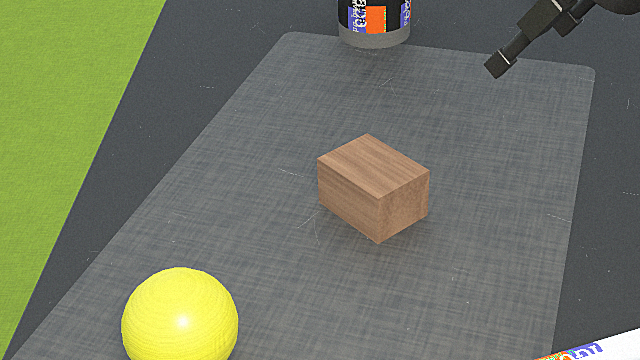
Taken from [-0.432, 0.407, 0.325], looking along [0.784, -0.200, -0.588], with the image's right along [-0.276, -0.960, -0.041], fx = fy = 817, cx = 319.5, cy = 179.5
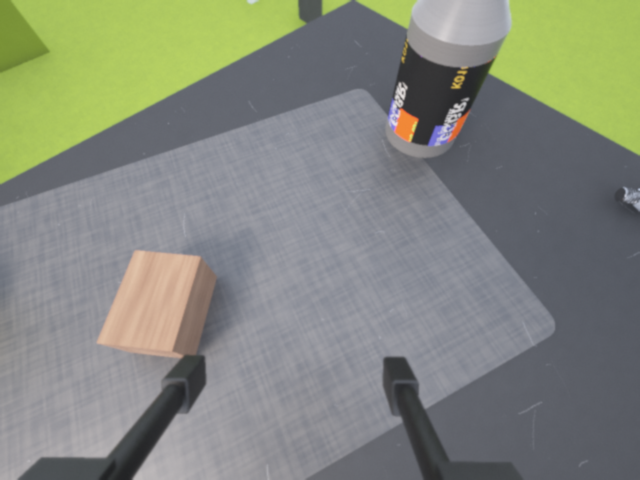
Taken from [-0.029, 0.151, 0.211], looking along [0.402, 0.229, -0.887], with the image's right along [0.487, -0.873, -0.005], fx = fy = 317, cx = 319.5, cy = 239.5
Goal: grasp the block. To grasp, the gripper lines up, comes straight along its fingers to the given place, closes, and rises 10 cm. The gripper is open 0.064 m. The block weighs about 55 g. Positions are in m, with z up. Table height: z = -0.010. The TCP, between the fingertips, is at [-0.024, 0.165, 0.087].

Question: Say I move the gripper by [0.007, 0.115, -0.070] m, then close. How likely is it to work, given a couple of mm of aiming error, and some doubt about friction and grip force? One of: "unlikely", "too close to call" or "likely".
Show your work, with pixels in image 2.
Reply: Open fingertips: [108, 278] and [206, 279]
Their height above the table: 0.026 m
Way in: clear.
The fingers overlap it by 0.015 m from their tips.
Width at the pads: 0.044 m
Once gripped, the pads press on it head-on.
Weight: about 55 g
Center of mass: [164, 305]
The pads can hold that.
Answer: likely
